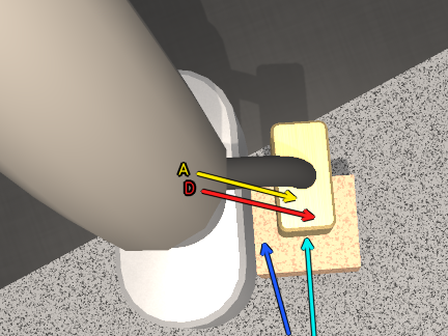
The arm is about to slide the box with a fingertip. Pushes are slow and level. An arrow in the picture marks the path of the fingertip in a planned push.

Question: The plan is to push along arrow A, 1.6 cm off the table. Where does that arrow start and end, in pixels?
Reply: From (198, 173) to (294, 198)

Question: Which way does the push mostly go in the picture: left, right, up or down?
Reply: right

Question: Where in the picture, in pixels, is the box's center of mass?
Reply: (306, 228)

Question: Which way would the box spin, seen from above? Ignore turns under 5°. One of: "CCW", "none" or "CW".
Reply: CW
